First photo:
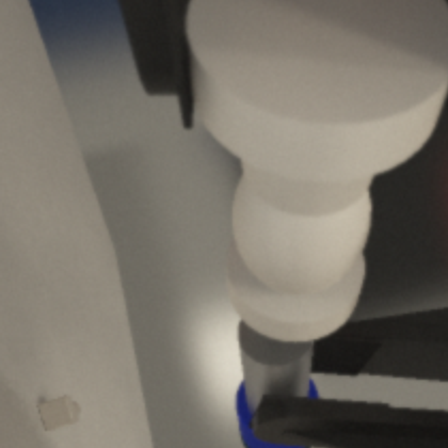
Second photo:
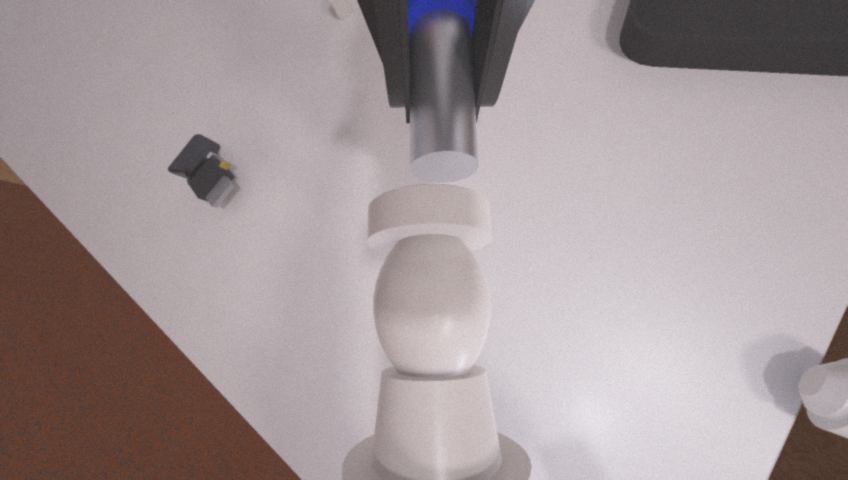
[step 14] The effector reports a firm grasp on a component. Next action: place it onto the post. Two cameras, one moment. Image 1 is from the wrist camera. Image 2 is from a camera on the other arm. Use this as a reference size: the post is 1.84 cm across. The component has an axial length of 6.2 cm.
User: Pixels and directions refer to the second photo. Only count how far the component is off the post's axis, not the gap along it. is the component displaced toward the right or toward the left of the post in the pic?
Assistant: toward the left
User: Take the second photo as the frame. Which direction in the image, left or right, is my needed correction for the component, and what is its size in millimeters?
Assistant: Right, 4.4 mm
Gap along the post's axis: 13.1 mm
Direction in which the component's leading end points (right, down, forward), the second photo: [-0.02, -0.97, 0.25]
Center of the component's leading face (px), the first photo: [293, 284]
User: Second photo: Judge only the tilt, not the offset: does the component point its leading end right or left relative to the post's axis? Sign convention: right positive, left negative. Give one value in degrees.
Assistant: -1
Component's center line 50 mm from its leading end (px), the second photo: [435, 442]
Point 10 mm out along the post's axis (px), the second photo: [445, 203]
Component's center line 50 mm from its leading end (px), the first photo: [315, 97]
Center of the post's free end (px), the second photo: [444, 168]
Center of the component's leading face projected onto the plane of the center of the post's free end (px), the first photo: [292, 314]
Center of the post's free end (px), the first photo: [275, 331]
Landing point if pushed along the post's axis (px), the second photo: [427, 161]
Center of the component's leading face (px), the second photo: [428, 210]
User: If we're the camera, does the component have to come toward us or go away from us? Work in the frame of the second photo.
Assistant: away from us
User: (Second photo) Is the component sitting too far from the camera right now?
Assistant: No
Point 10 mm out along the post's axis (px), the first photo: [275, 310]
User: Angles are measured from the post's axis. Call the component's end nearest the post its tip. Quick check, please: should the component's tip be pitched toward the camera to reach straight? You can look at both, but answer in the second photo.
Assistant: Yes
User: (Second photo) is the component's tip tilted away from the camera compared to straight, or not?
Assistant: yes
